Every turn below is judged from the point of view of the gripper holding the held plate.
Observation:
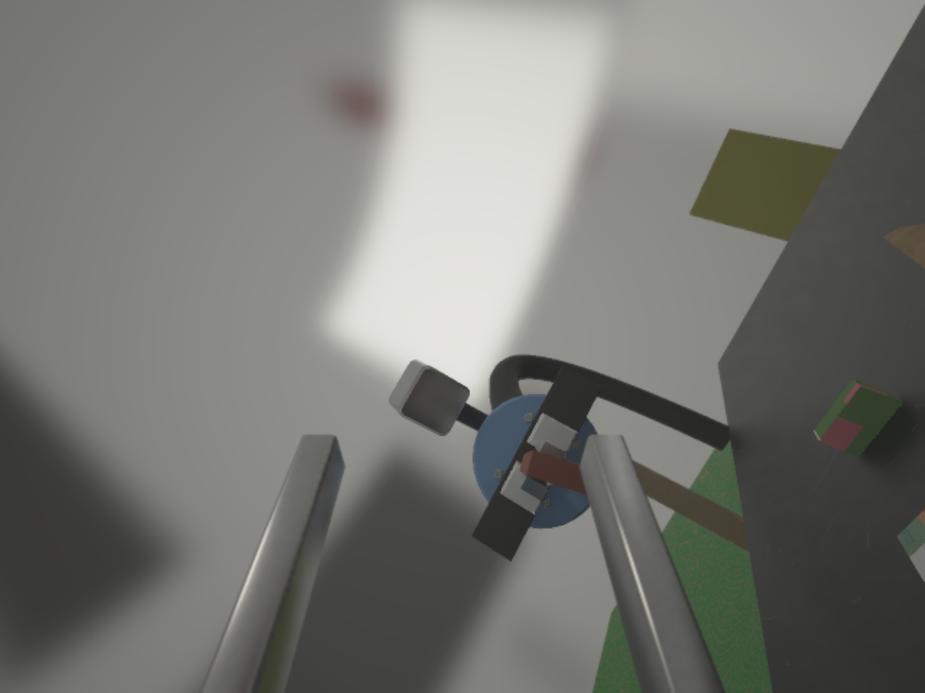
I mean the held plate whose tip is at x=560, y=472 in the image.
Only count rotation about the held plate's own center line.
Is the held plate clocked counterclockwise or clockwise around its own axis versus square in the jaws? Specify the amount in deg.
13° clockwise
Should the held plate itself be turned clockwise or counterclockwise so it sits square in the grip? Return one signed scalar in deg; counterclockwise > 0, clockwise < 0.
13
